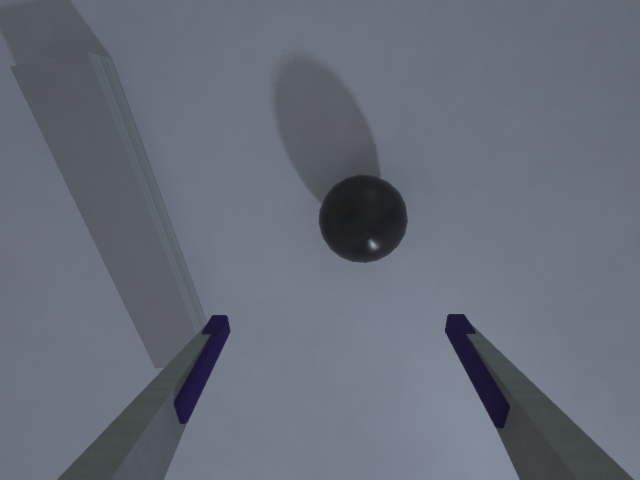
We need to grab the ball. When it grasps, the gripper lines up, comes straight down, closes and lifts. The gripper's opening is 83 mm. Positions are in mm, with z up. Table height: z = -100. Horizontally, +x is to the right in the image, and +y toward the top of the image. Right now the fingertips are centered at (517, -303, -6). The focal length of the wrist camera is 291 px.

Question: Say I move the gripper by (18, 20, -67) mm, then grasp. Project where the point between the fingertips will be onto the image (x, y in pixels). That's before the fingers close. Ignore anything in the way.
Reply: (366, 219)

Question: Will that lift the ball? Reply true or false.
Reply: true

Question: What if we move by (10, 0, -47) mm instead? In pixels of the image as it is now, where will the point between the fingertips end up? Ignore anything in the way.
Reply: (352, 266)
